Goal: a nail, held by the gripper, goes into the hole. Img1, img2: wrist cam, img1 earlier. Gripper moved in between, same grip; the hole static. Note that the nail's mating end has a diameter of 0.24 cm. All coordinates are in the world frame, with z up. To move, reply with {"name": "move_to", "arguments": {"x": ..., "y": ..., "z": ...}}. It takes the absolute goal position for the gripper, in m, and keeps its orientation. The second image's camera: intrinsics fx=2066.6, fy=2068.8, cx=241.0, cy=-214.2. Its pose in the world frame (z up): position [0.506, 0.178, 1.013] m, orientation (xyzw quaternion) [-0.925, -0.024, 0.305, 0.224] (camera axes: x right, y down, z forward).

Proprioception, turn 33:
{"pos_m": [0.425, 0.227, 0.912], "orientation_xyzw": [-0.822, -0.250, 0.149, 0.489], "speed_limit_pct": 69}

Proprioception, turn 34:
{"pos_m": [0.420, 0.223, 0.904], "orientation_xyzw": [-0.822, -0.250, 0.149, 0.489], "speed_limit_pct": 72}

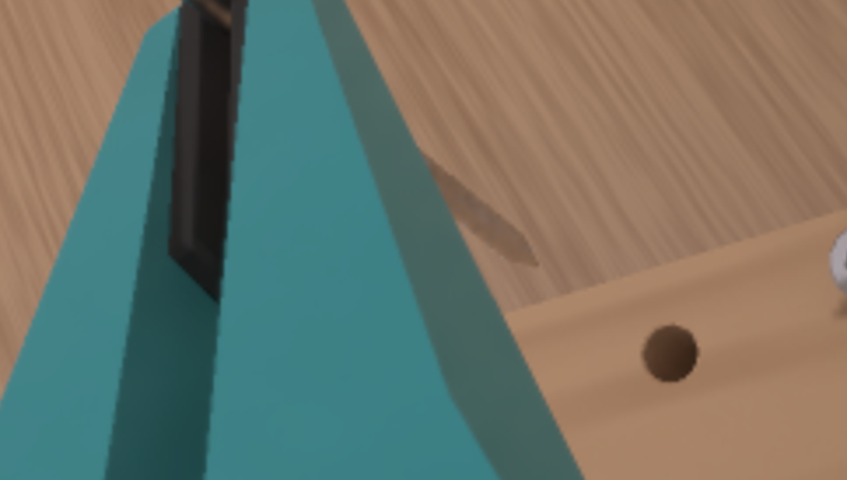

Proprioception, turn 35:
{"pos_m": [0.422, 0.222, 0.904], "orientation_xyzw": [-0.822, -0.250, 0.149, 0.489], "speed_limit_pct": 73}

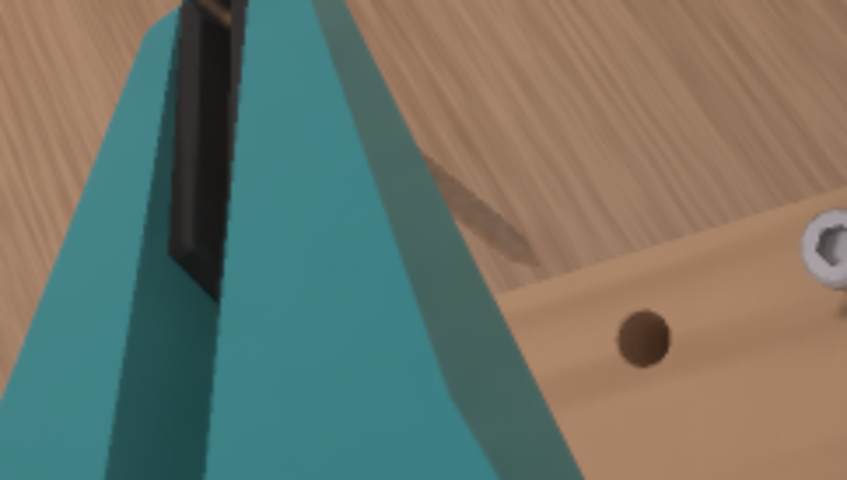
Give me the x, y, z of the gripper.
[0.422, 0.222, 0.904]

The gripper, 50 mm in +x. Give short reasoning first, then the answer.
Now at [0.422, 0.222, 0.904]
Move by [0.050, 0.000, 0.000]
x: 0.422 + 0.050 = 0.472
y: 0.222 + 0.000 = 0.222
z: 0.904 + 0.000 = 0.904
Answer: {"name": "move_to", "arguments": {"x": 0.472, "y": 0.222, "z": 0.904}}

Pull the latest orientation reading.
[-0.822, -0.250, 0.149, 0.489]
